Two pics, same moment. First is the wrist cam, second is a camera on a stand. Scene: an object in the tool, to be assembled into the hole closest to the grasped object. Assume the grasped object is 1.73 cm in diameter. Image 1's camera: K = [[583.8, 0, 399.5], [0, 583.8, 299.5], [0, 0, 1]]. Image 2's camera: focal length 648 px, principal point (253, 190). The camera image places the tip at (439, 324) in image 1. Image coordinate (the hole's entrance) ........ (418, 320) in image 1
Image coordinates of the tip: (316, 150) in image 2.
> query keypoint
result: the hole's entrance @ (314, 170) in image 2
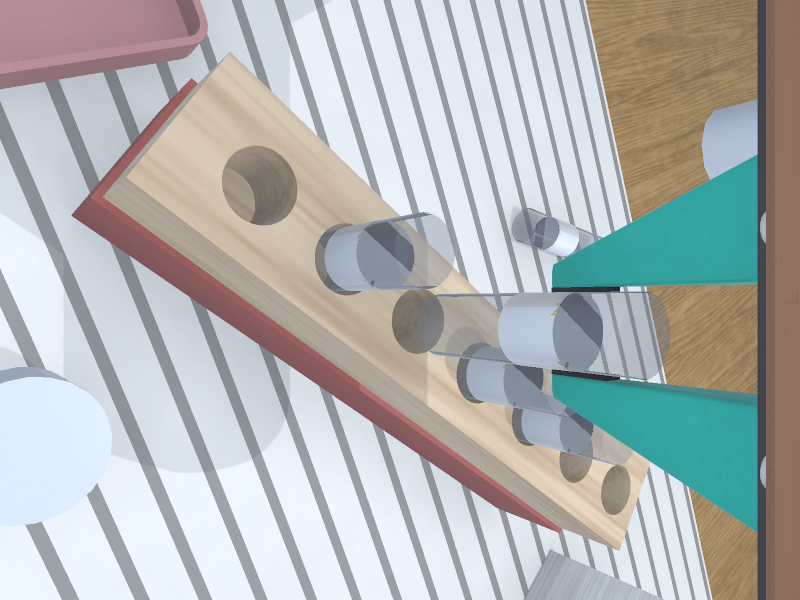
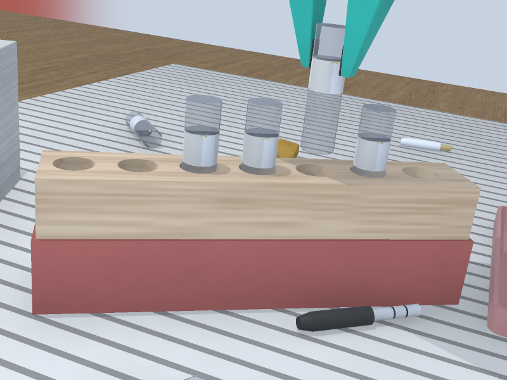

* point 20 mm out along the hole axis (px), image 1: (464, 322)
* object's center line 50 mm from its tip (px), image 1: (589, 332)
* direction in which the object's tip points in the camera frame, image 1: [-0.58, 0.00, 0.81]
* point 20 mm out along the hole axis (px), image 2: (319, 133)
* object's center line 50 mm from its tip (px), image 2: (330, 53)
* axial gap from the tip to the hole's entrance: 0.0106 m
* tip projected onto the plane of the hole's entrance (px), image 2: (314, 169)
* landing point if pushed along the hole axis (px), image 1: (416, 323)
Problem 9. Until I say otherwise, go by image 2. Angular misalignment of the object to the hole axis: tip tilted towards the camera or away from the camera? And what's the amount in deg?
0.0°
